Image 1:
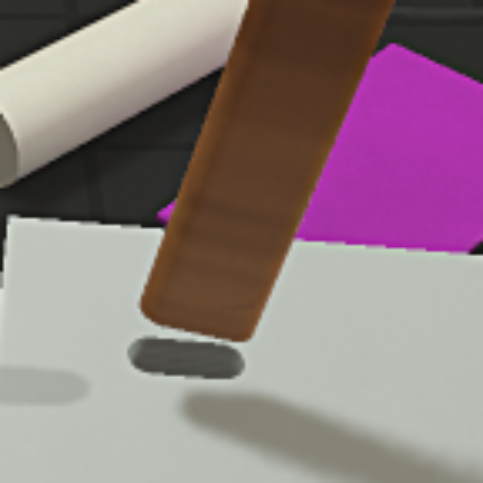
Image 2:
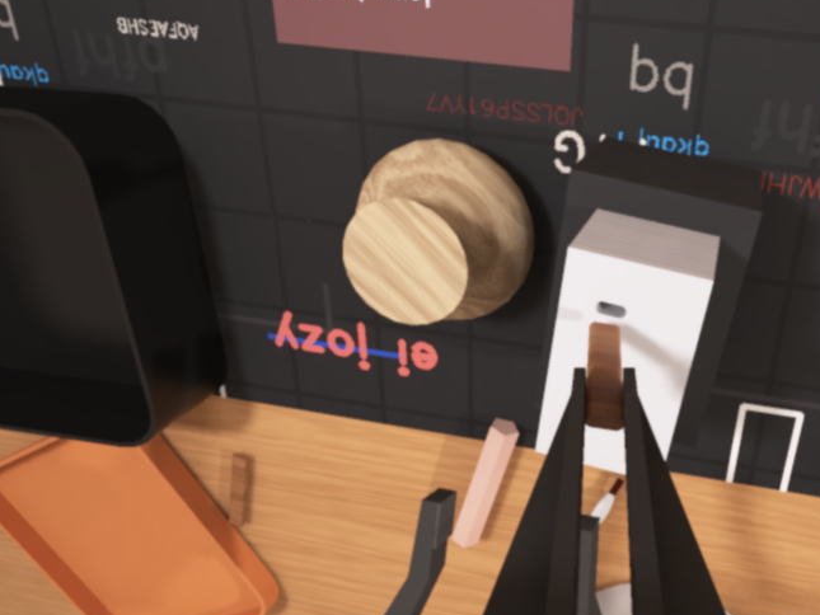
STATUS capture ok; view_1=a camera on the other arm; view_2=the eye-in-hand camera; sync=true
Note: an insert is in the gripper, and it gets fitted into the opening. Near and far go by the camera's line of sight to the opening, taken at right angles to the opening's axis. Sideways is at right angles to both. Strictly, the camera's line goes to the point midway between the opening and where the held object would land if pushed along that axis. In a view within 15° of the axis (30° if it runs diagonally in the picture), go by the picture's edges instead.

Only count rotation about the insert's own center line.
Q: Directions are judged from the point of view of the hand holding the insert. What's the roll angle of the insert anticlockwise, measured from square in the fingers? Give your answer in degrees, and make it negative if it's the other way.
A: -10
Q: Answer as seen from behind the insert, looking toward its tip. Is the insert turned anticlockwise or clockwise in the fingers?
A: clockwise
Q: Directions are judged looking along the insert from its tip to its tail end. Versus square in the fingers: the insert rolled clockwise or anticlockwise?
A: anticlockwise
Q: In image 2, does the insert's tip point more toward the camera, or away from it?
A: away
